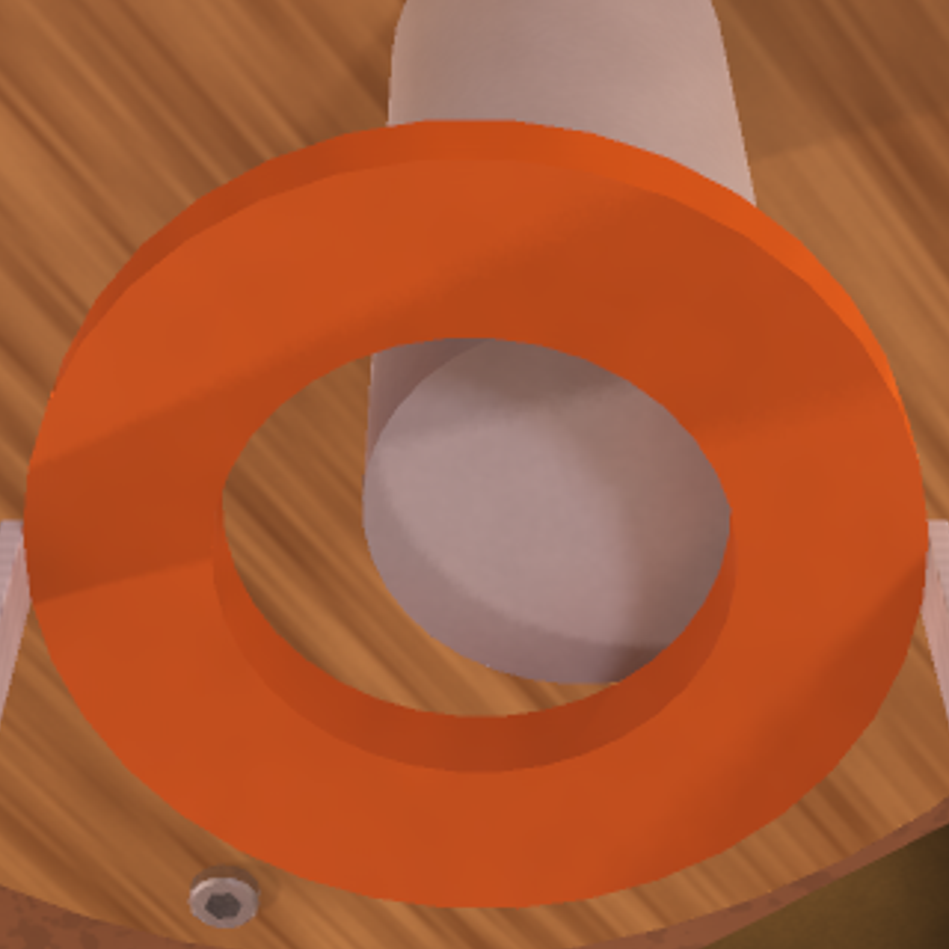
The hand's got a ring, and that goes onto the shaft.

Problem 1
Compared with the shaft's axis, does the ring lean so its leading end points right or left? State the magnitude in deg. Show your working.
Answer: Leading end at (476, 514)
10 mm back along its center line: (471, 622)
If it were straight, that would be at (476, 629)
The difference has a component of 4.5 px left
At about 19.35 px/mm, that's 4.5 / 19.35 = 0.2 mm
Its tail end leans asin(0.2 / 10) = 1° that way, so its leading end points right
=> right, 1°
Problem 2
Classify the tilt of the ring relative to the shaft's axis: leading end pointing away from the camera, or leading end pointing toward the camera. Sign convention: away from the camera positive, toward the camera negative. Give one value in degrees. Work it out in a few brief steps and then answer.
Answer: If it were straight, the ring would be seen about 36° from end-on
It's seen about 34° from end-on
Its tail end leans 36 - 34 = 2° toward the camera, so its leading end points away from the camera
=> 2
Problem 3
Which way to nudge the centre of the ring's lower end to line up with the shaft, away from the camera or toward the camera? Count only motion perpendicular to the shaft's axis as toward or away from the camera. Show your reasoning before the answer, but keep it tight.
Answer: Leading end at (476, 514), shaft at (587, 510)
Gap along the axis ≈ 1.4 mm
Pushed straight on, it lands at (476, 499)
Its miss has a component of 14.4 px toward the camera
Scale that way ≈ 14.52 px/mm
Offset = 14.4 / 14.52 = 1.0 mm
=> away
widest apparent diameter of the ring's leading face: 872 px
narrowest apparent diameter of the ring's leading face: 730 px
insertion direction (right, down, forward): [0.00, -0.50, 0.86]
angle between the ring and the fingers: 3°
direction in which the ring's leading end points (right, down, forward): [0.03, -0.46, 0.89]
